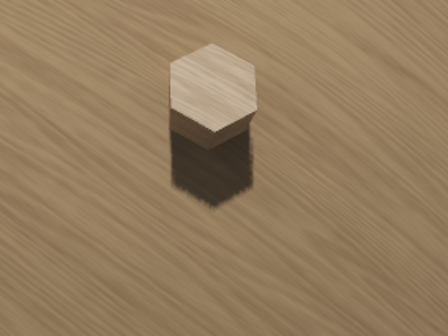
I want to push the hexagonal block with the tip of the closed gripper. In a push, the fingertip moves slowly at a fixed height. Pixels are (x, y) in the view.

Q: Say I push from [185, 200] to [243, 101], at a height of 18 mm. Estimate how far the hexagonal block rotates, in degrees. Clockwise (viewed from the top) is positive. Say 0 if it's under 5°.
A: -52

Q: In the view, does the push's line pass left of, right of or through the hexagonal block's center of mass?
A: Right of it
